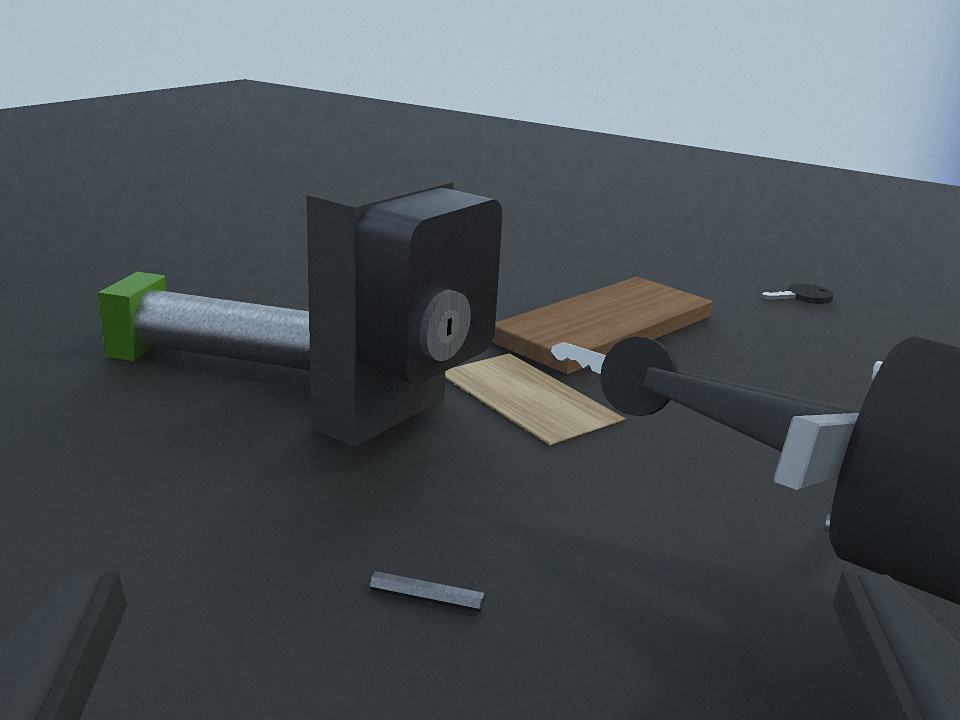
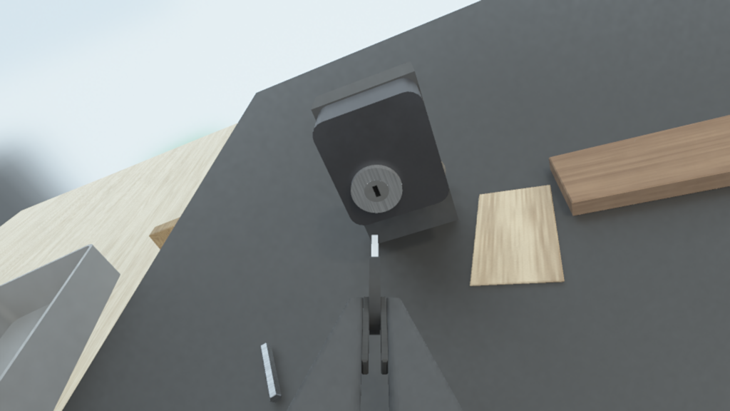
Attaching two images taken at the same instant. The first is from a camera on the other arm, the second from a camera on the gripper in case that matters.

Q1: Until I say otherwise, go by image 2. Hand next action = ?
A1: Roll the grasped object 20 degrees counterclockwise, as seen from its tail end. Move the grasped object 1.4 mm right and 3.8 mm farther from the camera. Then guide it straight in.
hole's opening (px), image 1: (449, 326)
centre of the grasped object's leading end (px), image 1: (553, 349)
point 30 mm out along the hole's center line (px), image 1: (520, 350)
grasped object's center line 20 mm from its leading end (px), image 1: (607, 366)
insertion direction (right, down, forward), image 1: [-0.81, -0.28, 0.52]
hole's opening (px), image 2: (376, 191)
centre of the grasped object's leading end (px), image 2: (374, 237)
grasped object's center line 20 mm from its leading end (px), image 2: (374, 271)
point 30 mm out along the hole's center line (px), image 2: (378, 226)
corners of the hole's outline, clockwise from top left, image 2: (371, 186), (376, 185), (381, 195), (376, 197)
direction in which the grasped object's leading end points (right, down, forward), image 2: [0.00, -0.53, 0.85]
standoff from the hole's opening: 42.5 mm
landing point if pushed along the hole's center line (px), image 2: (373, 184)
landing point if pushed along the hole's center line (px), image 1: (449, 315)
